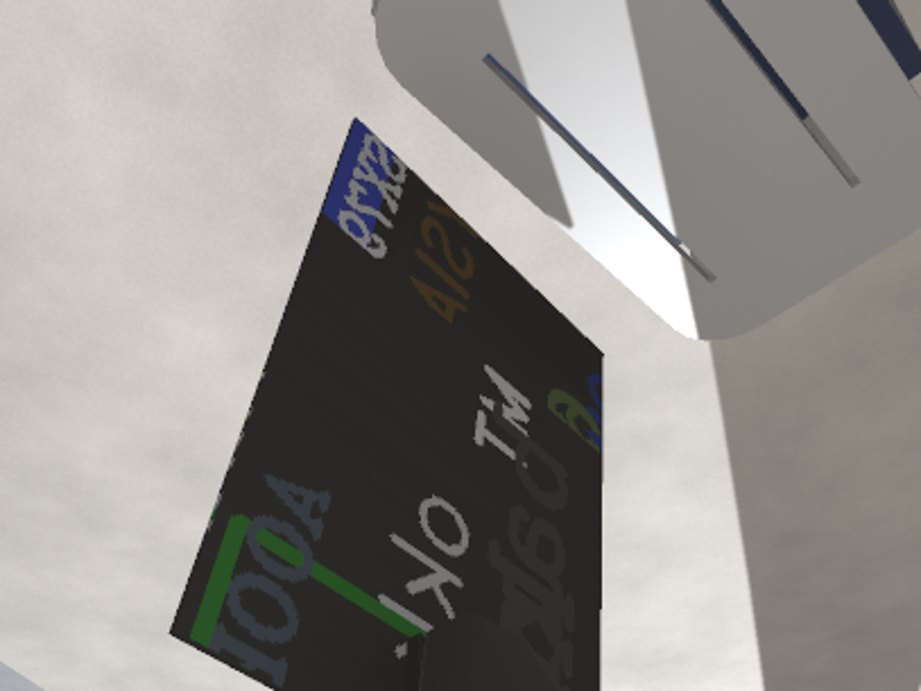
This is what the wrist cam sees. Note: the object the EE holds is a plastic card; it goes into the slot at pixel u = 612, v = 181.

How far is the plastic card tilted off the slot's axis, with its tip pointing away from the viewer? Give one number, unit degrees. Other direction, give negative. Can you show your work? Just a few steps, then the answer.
Tip at [489, 246]
50 mm back along its center line: [454, 486]
If it were straight, that would be at [502, 513]
The difference has a component of 28.3 px toward the viewer
At about 5.05 px/mm, that's 28.3 / 5.05 = 5.6 mm
Its tail end leans asin(5.6 / 50) = 6° that way, so its tip points away from the viewer
=> 6
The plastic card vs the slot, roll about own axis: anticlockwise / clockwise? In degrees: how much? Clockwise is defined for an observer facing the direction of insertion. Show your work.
Across its tip, its midline runs from [361, 125] to [596, 348]
Matched to the slot, that would run from [361, 125] to [596, 348]
So it's rolled about 0°
=> 0°
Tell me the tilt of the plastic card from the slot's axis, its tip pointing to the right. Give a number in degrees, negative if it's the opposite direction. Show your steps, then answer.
Tip at [489, 246]
50 mm back along its center line: [454, 486]
If it were straight, that would be at [502, 513]
The difference has a component of 40.9 px to the left
At about 8.25 px/mm, that's 40.9 / 8.25 = 5.0 mm
Its tail end leans asin(5.0 / 50) = 6° that way, so its tip points to the right
=> 6
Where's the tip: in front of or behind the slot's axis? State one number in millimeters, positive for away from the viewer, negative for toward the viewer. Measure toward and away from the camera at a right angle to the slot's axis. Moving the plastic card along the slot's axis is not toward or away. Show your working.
Tip at [489, 246], slot at [612, 181]
Gap along the axis ≈ 5.9 mm
Pushed straight in, it lands at [488, 222]
Its miss has a component of 19.9 px away from the viewer
Scale that way ≈ 5.61 px/mm
Offset = 19.9 / 5.61 = 3.5 mm
=> 3.5
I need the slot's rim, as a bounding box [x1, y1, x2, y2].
[486, 57, 714, 280]
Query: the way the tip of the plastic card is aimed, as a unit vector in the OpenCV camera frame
[0.12, -0.77, 0.62]
